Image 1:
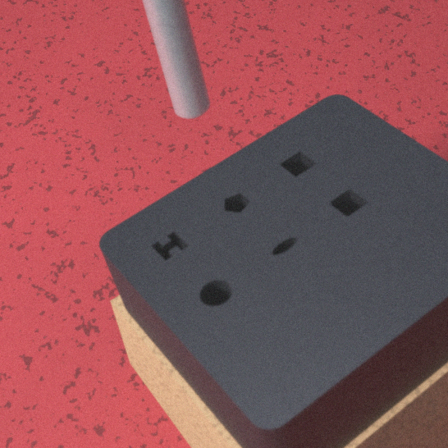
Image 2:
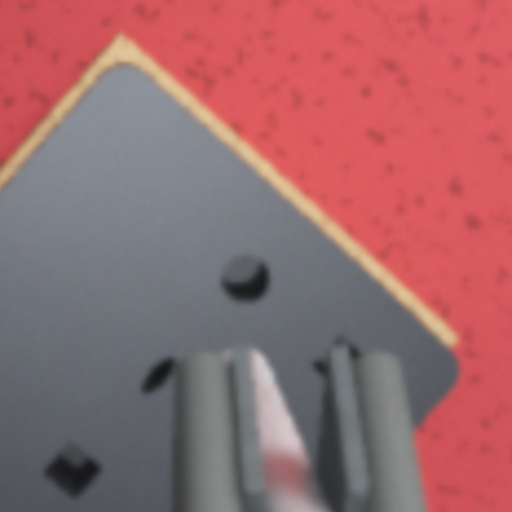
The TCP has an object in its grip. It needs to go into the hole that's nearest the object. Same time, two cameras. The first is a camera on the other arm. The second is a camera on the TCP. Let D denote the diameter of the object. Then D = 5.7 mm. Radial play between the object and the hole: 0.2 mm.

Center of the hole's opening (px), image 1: [215, 292]
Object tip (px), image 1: [193, 110]
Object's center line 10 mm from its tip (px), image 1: [179, 59]
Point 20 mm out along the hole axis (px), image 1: [194, 220]
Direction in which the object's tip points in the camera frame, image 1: [0.14, 0.74, 0.66]
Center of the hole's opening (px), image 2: [245, 278]
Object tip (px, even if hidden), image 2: [239, 372]
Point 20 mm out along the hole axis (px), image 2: [258, 304]
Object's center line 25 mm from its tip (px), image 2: [259, 427]
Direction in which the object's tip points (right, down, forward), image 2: [0.00, -0.22, 0.97]
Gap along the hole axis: 42 mm
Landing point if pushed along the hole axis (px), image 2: [216, 306]
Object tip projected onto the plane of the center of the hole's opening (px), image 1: [238, 279]
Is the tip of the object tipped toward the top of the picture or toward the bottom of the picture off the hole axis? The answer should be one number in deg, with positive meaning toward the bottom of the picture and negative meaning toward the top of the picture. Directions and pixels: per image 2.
0
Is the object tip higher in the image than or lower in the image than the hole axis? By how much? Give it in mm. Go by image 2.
4 mm lower
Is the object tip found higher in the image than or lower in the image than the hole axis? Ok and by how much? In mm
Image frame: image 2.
4 mm lower
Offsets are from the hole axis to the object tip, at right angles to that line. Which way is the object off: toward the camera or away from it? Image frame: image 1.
Away from the camera, 2 mm.
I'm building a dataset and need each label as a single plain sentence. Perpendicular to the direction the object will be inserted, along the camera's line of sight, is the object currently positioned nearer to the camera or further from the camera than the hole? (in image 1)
It is positioned further from the camera.
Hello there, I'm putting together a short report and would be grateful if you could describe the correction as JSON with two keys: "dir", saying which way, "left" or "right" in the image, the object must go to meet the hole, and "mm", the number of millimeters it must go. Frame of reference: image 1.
{"dir": "left", "mm": 5}
